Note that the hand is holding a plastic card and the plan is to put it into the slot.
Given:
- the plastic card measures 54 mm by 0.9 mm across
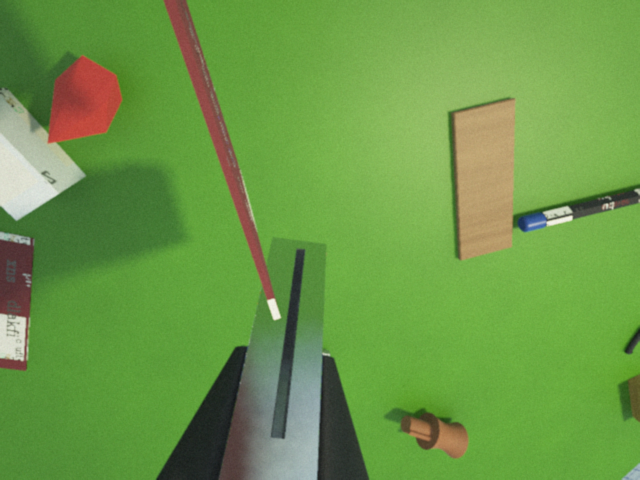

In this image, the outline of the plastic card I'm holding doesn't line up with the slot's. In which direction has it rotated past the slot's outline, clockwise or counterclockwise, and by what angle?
Counterclockwise, 18°.

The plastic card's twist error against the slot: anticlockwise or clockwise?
The twist error is anticlockwise.

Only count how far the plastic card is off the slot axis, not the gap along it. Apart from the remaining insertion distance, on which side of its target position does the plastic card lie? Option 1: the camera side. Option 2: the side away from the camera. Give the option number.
1

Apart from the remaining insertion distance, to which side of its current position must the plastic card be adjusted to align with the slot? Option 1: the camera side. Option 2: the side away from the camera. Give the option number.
2

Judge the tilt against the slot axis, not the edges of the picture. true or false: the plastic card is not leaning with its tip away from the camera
true

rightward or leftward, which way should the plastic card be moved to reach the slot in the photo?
rightward

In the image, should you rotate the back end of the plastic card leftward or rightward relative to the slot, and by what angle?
Rightward, 18°
